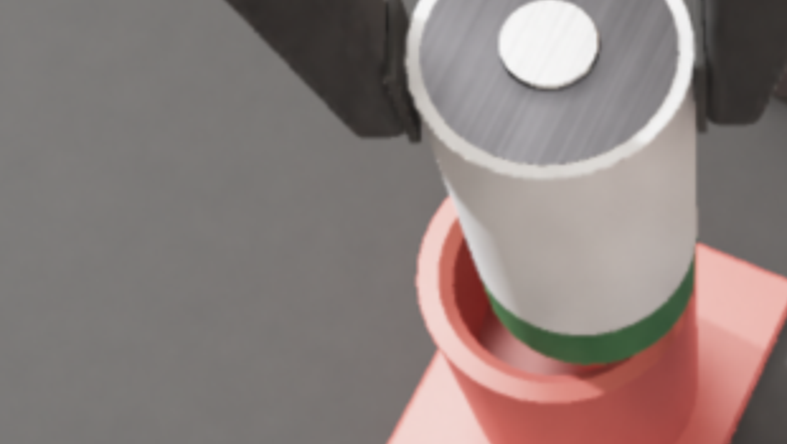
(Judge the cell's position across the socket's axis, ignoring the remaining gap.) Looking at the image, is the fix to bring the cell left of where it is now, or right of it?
The fix is to bring it left.

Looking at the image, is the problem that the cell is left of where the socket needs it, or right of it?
It's right of it.

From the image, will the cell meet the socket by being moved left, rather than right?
Yes
